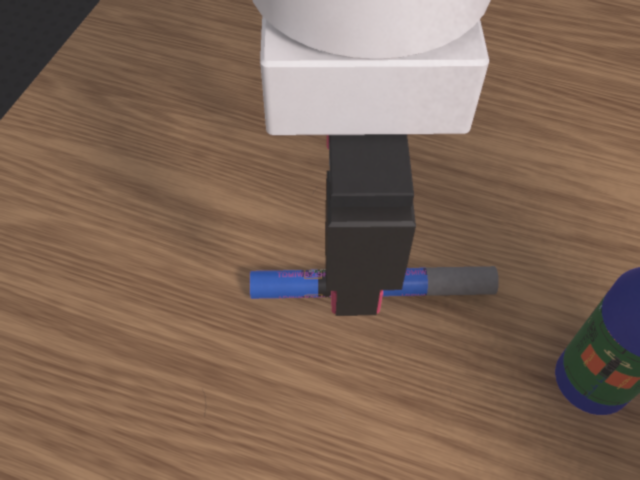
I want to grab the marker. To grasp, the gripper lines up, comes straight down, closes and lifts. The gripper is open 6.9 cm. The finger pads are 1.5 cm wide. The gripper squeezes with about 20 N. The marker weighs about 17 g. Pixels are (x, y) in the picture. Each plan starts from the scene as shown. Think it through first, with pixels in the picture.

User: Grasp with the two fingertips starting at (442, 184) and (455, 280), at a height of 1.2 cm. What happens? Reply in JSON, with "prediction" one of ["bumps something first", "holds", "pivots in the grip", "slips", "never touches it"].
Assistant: Way in: a finger hits the marker at (443, 278).
Answer: {"prediction": "bumps something first"}

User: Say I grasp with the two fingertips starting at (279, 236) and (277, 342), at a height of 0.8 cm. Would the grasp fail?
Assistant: Way in: clear.
The fingers overlap it by 0.9 cm from their tips.
Width at the pads: 1.5 cm
Once gripped, the pads press on it about 5° from head-on.
Weight: about 17 g
Center of mass: (373, 282), 5.4 cm horizontally from the middle of where it's gripped
The pads can hold that.
Answer: No

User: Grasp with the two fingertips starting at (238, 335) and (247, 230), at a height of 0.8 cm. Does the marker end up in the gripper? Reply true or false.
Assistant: Way in: clear.
The fingers overlap it by 0.8 cm from their tips.
Width at the pads: 1.5 cm
Once gripped, the pads press on it about 5° from head-on.
Weight: about 17 g
Center of mass: (373, 282), 7.0 cm horizontally from the middle of where it's gripped
The pads can hold that.
Answer: true

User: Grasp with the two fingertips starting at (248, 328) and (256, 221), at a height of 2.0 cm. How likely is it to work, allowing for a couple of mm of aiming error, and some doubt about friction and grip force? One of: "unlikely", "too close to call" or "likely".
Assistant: Way in: clear.
Between the pads: nothing. They close 0.4 cm short of it.
Answer: unlikely
